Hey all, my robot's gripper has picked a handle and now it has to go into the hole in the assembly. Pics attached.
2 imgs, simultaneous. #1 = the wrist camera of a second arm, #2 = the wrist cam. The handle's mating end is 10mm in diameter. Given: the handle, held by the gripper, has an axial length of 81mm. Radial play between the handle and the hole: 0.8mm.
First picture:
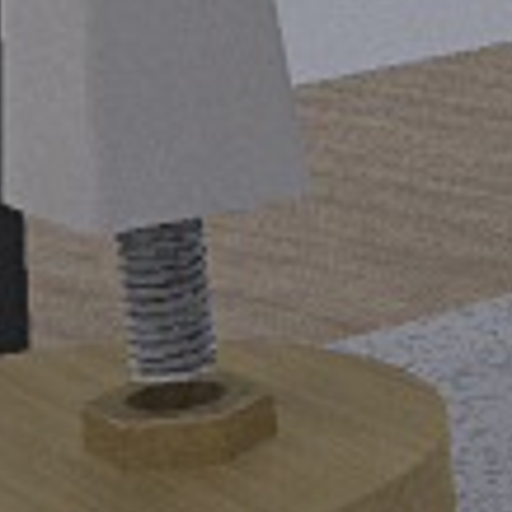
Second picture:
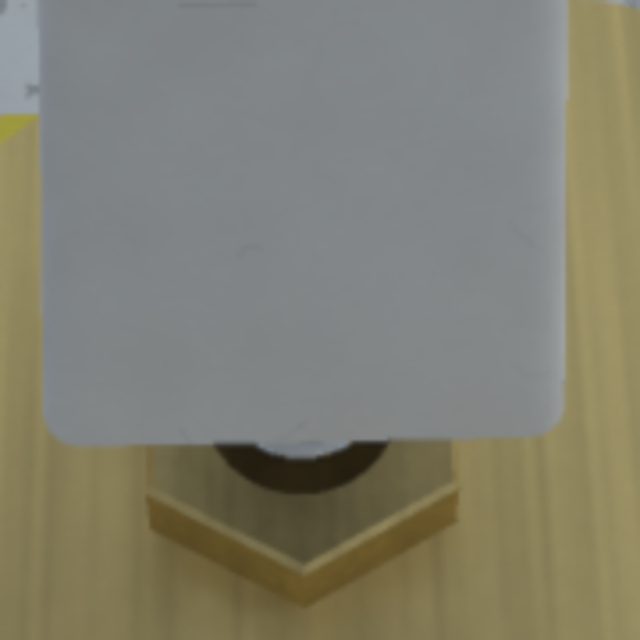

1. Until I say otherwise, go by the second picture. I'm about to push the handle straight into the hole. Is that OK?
Yes. It's lined up and straight, so guide it straight in.
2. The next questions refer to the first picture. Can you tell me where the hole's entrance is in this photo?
[176, 395]
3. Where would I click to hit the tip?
[173, 370]
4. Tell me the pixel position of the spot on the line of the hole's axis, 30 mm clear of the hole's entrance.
[149, 129]
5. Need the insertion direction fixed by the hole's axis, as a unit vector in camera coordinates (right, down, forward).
[0.08, 0.98, 0.16]
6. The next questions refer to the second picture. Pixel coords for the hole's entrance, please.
[301, 406]
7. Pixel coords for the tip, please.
[301, 385]
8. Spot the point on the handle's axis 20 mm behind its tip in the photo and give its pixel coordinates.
[300, 211]
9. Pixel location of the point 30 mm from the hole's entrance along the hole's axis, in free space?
[300, 138]
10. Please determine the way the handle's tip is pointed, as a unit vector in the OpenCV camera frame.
[-0.03, 0.51, 0.86]
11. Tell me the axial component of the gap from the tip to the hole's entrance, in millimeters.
2.8
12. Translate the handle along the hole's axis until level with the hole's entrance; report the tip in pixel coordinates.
[301, 406]
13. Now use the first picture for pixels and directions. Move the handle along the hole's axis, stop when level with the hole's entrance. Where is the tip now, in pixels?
[176, 395]
